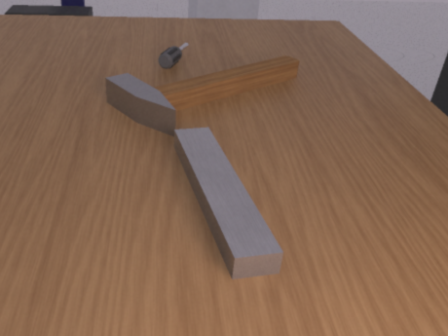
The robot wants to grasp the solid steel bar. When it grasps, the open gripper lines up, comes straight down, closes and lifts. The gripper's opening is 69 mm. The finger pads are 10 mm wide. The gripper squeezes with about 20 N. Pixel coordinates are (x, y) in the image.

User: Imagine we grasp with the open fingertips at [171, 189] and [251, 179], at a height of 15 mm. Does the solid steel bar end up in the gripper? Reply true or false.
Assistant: true
